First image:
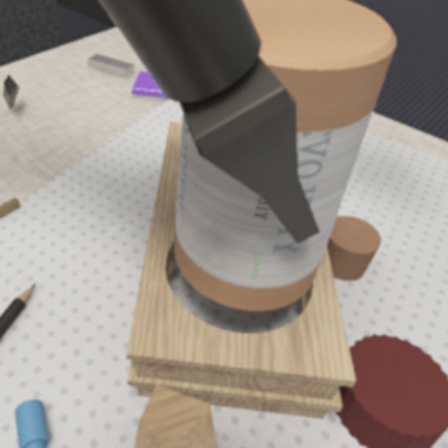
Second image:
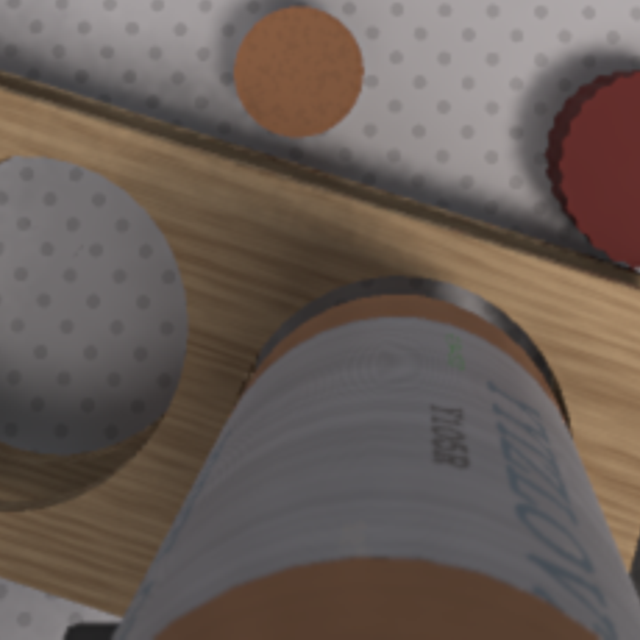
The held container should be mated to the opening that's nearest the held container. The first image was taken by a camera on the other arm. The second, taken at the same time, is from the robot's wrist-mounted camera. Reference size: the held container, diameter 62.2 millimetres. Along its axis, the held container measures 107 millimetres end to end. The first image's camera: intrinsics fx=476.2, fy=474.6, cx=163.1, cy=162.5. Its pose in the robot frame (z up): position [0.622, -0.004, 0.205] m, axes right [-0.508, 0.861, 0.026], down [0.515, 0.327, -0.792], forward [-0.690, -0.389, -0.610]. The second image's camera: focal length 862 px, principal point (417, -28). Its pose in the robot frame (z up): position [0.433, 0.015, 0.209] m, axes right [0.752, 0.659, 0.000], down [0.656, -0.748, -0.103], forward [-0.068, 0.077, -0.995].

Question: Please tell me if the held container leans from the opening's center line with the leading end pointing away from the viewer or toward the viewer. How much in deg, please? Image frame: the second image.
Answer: away, 0.2°
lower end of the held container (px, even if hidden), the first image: (244, 253)
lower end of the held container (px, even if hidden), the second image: (397, 469)
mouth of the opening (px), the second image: (400, 455)
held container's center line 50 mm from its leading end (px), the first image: (261, 164)
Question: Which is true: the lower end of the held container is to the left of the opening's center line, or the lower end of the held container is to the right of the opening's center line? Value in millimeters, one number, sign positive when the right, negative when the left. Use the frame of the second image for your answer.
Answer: -0.3
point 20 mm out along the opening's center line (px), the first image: (244, 238)
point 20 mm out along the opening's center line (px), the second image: (397, 509)
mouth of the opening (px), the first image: (238, 268)
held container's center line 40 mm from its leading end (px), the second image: (391, 609)
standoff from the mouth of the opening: 9.4 mm
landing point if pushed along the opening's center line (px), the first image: (241, 267)
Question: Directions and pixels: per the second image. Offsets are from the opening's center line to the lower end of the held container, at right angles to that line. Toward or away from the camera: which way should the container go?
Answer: Away from the camera
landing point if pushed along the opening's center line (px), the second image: (398, 446)
